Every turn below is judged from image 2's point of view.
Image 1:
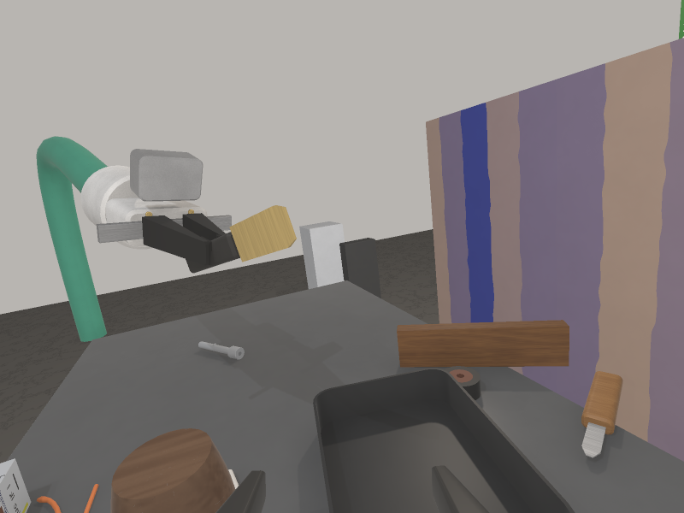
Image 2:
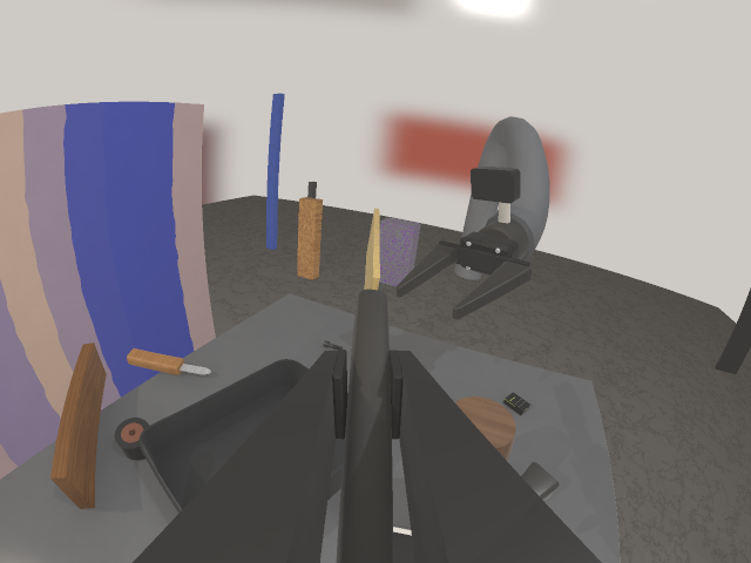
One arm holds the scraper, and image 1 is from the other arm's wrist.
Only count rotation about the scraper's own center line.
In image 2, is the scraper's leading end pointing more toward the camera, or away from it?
Away

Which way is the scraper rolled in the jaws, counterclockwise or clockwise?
Clockwise
